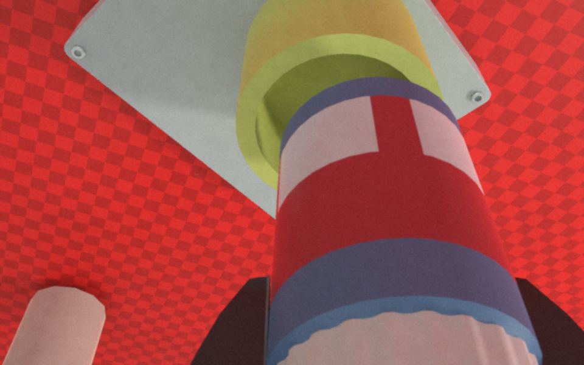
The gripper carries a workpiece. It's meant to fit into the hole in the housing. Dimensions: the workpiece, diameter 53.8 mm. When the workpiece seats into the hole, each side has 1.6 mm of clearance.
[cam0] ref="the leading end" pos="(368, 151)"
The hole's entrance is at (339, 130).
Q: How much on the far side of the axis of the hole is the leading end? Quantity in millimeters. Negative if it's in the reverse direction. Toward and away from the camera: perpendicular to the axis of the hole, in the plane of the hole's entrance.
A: -4.7
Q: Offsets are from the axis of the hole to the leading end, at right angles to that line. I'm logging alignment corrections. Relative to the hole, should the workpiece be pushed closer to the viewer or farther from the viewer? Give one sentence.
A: It should be pushed farther from the viewer.
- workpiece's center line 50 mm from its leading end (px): (387, 284)
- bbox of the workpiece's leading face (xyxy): [286, 79, 452, 210]
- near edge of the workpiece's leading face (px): (360, 80)
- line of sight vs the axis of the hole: 36°
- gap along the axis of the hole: 19.5 mm
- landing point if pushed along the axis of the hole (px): (362, 115)
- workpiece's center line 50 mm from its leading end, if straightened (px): (391, 285)
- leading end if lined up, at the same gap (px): (343, 167)
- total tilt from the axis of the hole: 1°
